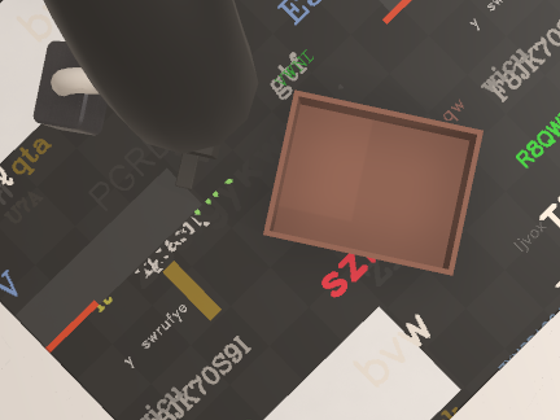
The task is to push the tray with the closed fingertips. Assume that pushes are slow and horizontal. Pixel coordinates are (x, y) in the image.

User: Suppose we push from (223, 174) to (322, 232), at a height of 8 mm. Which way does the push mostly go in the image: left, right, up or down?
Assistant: right

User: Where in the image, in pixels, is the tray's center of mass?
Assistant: (372, 185)

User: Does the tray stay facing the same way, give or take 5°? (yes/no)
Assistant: no
